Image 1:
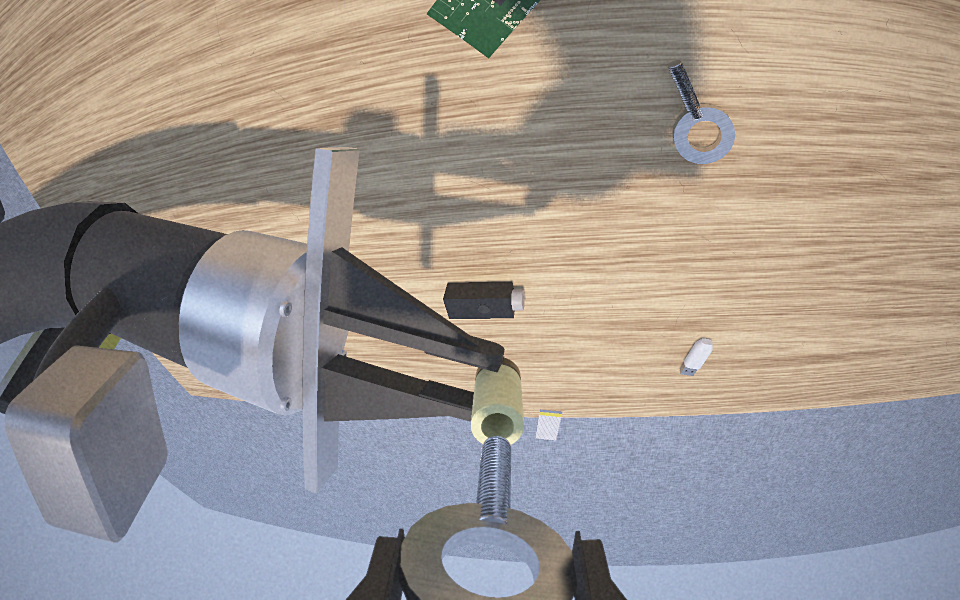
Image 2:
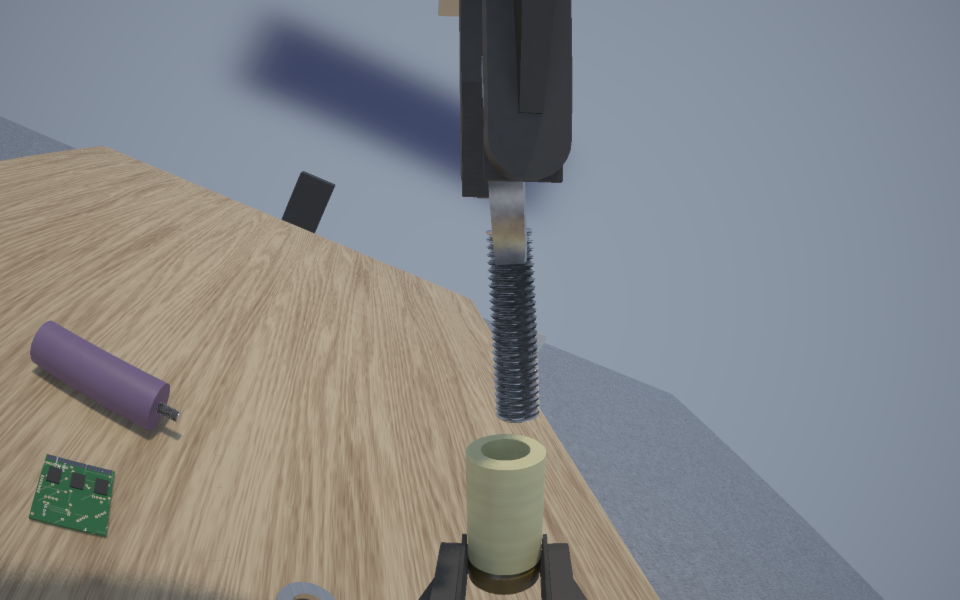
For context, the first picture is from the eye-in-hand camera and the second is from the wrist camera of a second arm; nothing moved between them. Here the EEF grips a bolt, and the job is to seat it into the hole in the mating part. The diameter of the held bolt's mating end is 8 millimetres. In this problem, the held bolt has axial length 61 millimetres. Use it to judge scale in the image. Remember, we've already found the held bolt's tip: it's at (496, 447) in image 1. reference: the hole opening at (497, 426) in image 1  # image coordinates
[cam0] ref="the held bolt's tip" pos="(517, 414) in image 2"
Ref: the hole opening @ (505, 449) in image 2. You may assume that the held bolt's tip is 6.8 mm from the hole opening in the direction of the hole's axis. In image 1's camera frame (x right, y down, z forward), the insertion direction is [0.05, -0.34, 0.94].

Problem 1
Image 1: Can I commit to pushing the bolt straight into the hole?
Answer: No. Swing the bolt's back end 3 degrees away from the viewer, pivoting on its tip. Move the bolt 2.1 mm toward the viewer. Then push it straight in.

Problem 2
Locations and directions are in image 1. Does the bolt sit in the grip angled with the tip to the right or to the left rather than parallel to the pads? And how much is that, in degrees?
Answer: 2 degrees right
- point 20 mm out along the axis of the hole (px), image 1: (496, 472)
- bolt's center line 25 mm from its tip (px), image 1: (492, 507)
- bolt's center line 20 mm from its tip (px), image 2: (512, 304)
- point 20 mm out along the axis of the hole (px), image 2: (506, 343)
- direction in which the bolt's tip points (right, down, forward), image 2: [0.06, 0.98, 0.18]
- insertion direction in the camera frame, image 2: [0.01, 0.99, 0.16]
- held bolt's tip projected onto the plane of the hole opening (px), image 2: (517, 448)
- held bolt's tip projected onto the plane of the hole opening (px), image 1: (497, 433)

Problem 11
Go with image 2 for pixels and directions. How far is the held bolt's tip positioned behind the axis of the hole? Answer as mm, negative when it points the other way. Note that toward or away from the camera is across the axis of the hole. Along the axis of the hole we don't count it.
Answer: 0.3

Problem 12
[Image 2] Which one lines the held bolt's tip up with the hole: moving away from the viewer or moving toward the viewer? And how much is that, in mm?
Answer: 0.3 mm toward

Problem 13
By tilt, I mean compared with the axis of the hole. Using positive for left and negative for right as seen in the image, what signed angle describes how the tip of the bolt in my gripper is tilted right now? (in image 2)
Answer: -3°

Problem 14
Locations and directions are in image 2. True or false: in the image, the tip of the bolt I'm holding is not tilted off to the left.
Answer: True
